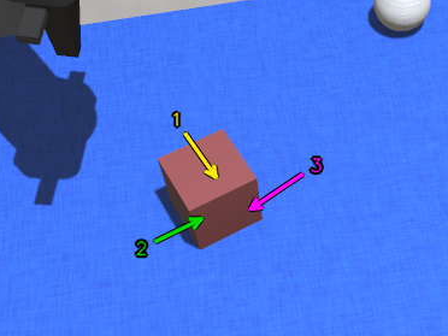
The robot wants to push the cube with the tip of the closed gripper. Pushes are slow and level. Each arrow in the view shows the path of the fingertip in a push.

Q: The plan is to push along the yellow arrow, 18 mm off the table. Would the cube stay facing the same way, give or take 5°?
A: No.
